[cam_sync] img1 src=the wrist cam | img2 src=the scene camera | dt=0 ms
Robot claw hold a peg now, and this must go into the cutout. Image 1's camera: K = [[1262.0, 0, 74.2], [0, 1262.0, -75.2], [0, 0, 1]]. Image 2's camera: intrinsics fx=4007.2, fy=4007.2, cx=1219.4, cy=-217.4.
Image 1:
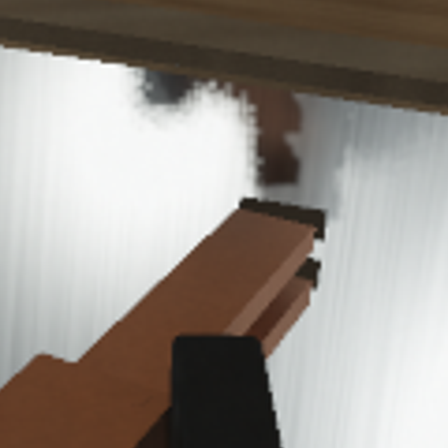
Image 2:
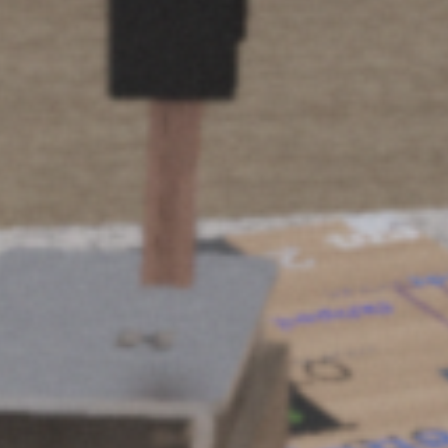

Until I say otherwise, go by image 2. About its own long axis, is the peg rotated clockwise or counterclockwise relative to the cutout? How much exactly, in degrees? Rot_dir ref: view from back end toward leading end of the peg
3° counterclockwise
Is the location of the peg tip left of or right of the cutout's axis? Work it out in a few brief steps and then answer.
Leading end at [166, 286], cutout at [145, 339]
Gap along the axis ≈ 9.4 mm
Pushed straight in, it lands at [165, 340]
Its miss has a component of 19.8 px right
Scale that way ≈ 6.19 px/mm
Offset = 19.8 / 6.19 = 3.2 mm
Final answer: Right
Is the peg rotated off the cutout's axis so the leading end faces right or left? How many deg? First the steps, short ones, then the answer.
Leading end at [166, 286]
30 mm back along its center line: [176, 105]
If it were straight, that would be at [171, 113]
The difference has a component of 4.6 px right
At about 6.21 px/mm, that's 4.6 / 6.21 = 0.7 mm
Its back end leans asin(0.7 / 30) = 1° that way, so its leading end points left
Final answer: 1° left
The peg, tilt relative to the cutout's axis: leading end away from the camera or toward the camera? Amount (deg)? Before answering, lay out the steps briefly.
If it were straight, the peg would be seen about 71° from end-on
It's seen about 87° from end-on
Its back end leans 87 - 71 = 16° away from the camera, so its leading end points toward the camera
Final answer: 16° toward
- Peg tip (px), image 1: [272, 255]
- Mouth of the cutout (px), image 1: [278, 243]
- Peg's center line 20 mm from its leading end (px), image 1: [186, 351]
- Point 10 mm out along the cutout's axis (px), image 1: [269, 288]
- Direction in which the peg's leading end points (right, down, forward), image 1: [0.49, -0.18, 0.85]
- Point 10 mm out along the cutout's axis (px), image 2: [147, 282]
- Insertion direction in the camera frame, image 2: [-0.08, 0.98, 0.19]
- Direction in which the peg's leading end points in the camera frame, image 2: [-0.03, 1.00, -0.07]
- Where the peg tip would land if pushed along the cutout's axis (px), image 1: [281, 214]
